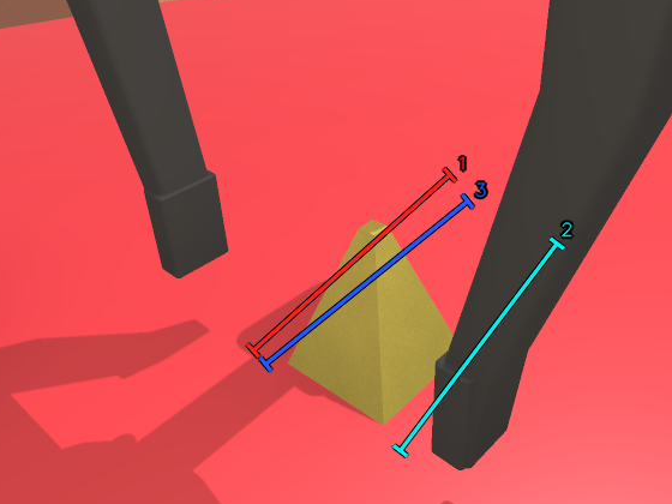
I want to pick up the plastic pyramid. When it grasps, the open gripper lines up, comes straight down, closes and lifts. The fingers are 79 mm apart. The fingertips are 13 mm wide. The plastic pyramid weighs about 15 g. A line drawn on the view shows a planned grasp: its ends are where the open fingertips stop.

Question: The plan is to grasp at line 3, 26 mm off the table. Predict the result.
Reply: It's held firmly, and lifts cleanly.
